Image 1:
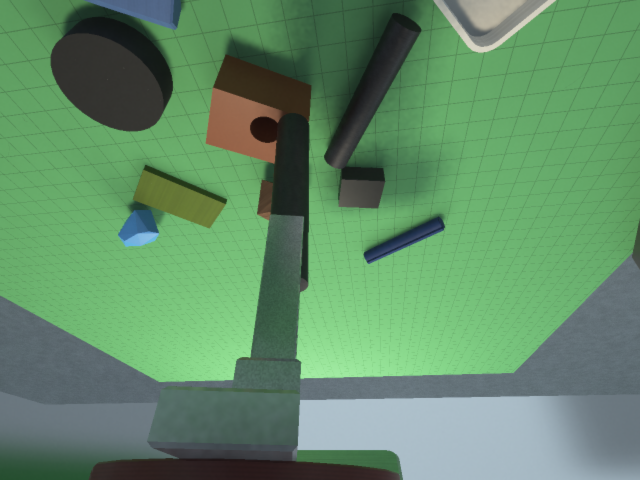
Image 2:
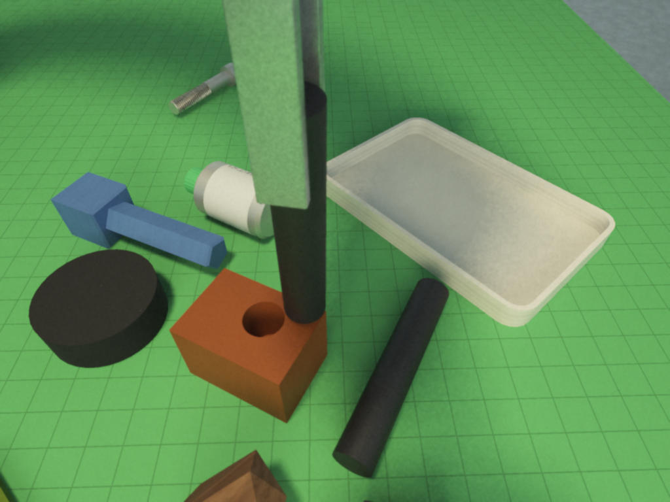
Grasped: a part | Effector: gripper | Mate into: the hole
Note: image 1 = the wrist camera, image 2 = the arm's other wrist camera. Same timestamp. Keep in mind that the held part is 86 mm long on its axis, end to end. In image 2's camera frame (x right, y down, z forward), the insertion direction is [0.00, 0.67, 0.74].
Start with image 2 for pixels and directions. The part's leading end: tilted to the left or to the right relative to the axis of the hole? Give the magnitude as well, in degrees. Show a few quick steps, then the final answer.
Leading end at (304, 305)
30 mm back along its center line: (301, 255)
If it were straight, that would be at (300, 250)
The difference has a component of 0.5 px to the right
At about 3.16 px/mm, that's 0.5 / 3.16 = 0.2 mm
Its rear end leans asin(0.2 / 30) = 0° that way
=> 0°
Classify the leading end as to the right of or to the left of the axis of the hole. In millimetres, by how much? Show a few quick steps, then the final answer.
Leading end at (304, 305), hole at (263, 318)
Gap along the axis ≈ 3.8 mm
Pushed straight in, it lands at (305, 311)
Its miss has a component of 42.4 px to the right
Scale that way ≈ 2.71 px/mm
Offset = 42.4 / 2.71 = 15.6 mm
=> right, 15.6 mm
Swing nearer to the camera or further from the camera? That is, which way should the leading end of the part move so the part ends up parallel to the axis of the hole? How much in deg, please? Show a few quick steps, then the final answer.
If it were straight, the part would be seen about 36° from end-on
It's seen about 32° from end-on
Its rear end leans 36 - 32 = 4° nearer to the camera, so its leading end points further from the camera
=> nearer, 4°
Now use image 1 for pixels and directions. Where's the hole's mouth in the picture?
(265, 130)
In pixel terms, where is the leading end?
(293, 126)
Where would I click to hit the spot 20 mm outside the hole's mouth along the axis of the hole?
(260, 155)
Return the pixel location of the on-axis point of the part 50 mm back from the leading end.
(290, 206)
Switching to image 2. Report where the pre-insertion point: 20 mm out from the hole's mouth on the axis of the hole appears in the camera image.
(256, 285)
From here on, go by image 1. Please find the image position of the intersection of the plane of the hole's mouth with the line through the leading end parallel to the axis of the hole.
(294, 121)
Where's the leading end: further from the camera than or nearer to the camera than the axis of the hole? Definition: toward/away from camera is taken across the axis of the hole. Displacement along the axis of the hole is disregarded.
nearer
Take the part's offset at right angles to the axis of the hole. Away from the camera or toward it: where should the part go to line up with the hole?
Away from it
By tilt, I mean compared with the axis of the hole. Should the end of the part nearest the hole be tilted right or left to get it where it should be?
right
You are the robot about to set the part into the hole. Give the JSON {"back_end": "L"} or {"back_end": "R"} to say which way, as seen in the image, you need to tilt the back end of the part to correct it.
{"back_end": "L"}
